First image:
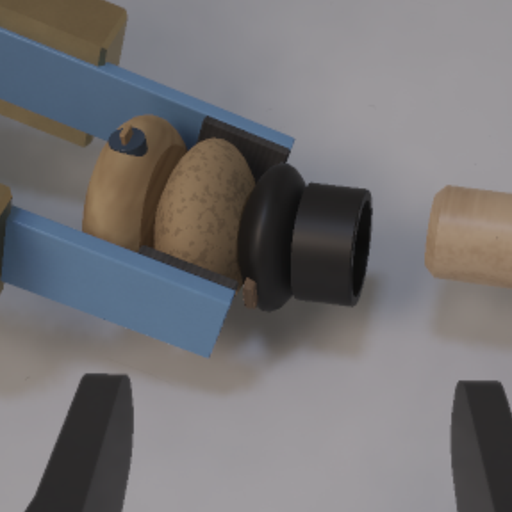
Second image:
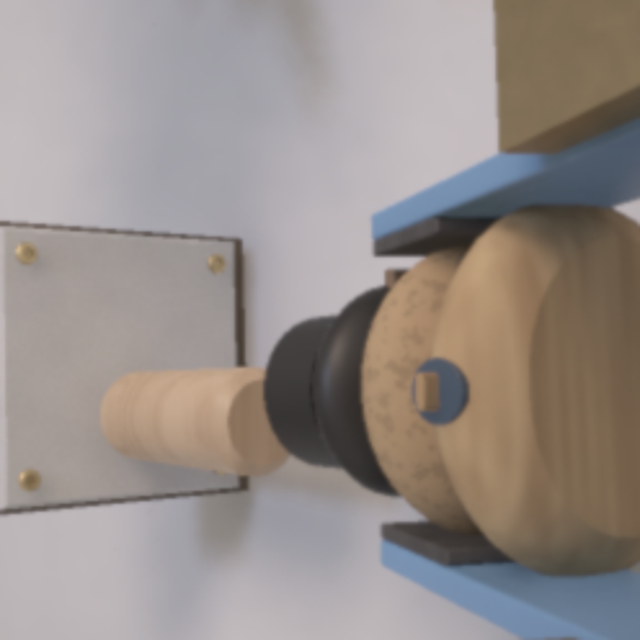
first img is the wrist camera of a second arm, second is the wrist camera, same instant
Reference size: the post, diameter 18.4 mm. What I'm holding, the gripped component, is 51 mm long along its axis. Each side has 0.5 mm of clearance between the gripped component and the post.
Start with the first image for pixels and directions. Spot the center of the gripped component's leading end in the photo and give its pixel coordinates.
(361, 248)

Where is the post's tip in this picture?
(430, 230)

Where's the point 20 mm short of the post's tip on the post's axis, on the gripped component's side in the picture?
(331, 216)

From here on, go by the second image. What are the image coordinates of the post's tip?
(263, 422)

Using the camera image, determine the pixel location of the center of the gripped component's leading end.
(323, 391)

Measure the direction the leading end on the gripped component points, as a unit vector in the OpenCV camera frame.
[-0.51, 0.06, 0.86]

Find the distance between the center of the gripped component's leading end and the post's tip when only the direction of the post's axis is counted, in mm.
13

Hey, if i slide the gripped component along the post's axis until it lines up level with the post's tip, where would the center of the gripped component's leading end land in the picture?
(275, 391)

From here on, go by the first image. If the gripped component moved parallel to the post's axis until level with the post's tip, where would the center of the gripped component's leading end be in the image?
(426, 257)

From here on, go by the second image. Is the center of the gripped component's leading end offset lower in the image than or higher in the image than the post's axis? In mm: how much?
5 mm higher

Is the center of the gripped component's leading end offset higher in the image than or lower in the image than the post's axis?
higher

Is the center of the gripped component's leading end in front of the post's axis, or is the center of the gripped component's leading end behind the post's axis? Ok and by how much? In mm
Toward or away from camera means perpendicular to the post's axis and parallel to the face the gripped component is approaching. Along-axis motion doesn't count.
2 mm behind

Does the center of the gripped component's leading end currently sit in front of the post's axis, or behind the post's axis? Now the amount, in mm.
2 mm behind

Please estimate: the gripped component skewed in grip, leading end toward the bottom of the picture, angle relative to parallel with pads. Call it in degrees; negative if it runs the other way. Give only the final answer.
+1

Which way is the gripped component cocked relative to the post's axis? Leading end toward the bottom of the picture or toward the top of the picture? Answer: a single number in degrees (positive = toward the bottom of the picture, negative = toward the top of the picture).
+1
